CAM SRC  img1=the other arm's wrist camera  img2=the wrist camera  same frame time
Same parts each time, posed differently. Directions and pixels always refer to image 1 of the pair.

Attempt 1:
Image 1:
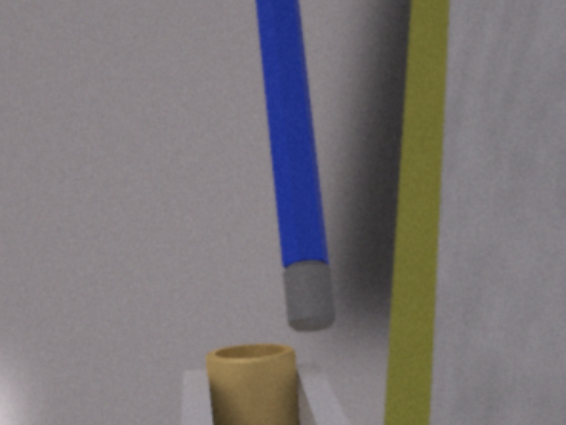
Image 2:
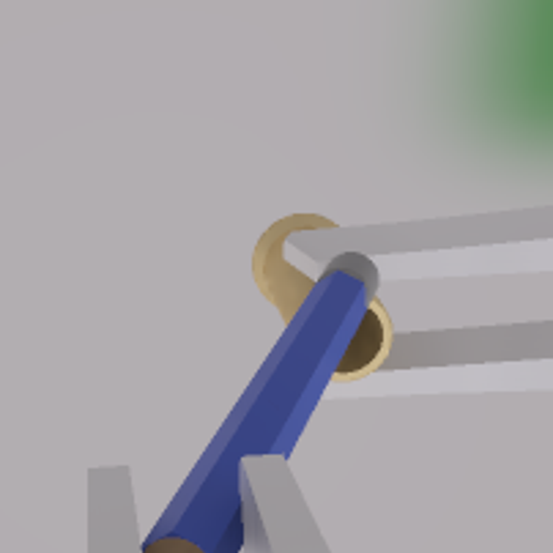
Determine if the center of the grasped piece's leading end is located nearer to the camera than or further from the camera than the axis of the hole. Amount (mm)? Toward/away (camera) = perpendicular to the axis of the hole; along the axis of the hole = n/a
Further, 1.2 mm
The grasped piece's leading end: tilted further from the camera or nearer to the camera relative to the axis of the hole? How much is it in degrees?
Nearer, 20°
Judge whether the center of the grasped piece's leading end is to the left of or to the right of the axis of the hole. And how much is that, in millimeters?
Right, 10.1 mm
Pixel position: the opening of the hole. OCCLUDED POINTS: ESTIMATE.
[250, 351]

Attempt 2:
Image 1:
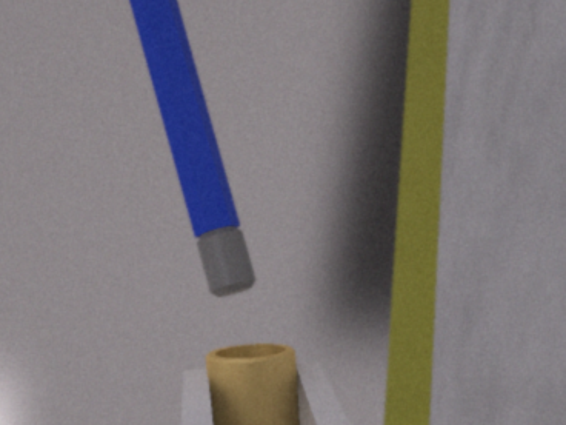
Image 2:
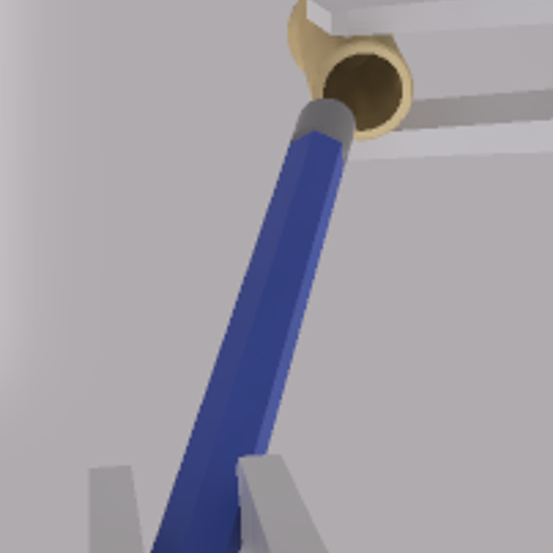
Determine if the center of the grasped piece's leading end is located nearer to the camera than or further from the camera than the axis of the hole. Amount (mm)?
Further, 5.5 mm
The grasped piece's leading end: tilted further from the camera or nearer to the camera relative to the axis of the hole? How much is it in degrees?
Nearer, 12°
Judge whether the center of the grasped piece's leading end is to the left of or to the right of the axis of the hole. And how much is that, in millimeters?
Left, 1.8 mm
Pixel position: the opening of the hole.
[250, 351]

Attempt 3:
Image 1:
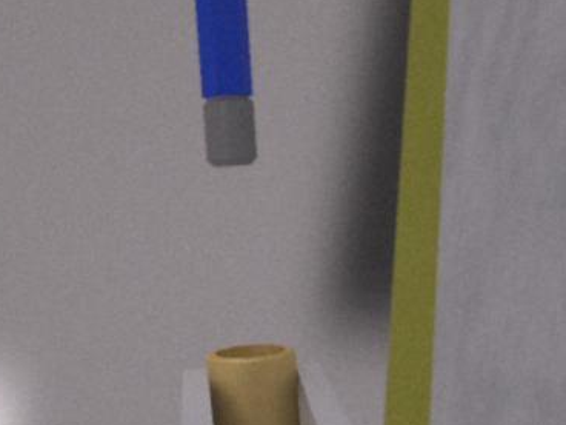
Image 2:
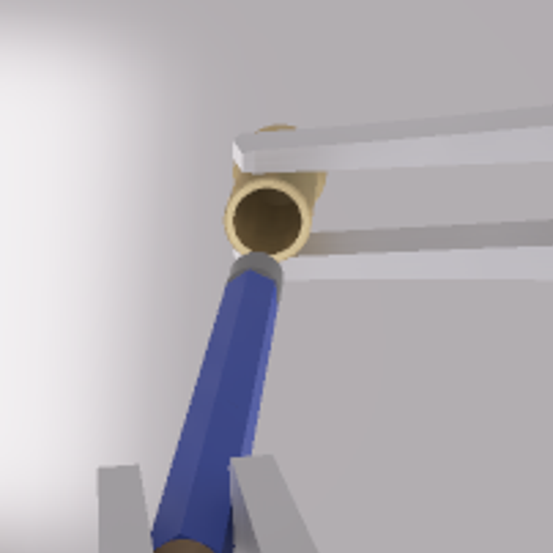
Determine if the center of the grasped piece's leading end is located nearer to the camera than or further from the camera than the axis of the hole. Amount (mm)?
Nearer, 0.3 mm
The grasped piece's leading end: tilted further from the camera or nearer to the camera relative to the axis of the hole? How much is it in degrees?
0°
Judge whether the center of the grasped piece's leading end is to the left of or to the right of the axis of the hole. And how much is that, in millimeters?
Left, 0.8 mm
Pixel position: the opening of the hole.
[250, 351]

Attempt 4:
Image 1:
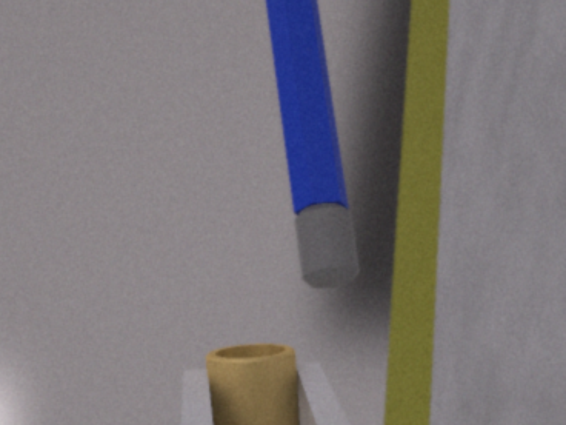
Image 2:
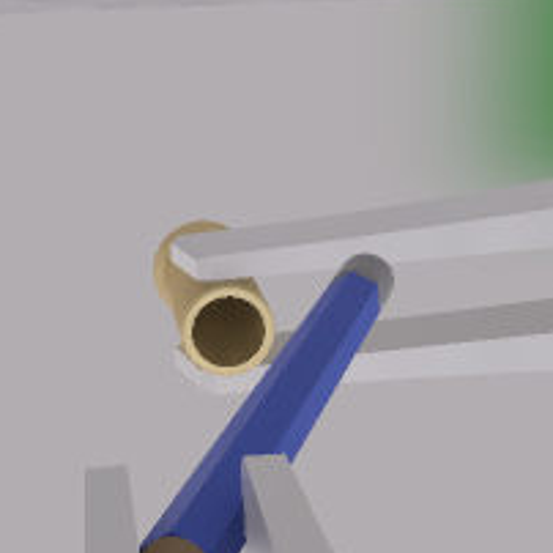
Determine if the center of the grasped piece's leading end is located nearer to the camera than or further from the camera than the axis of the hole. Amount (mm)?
Nearer, 17.3 mm
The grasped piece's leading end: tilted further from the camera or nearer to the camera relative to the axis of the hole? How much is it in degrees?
Nearer, 22°
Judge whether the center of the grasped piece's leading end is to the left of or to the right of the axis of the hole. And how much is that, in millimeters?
Right, 12.4 mm
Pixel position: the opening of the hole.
[250, 351]
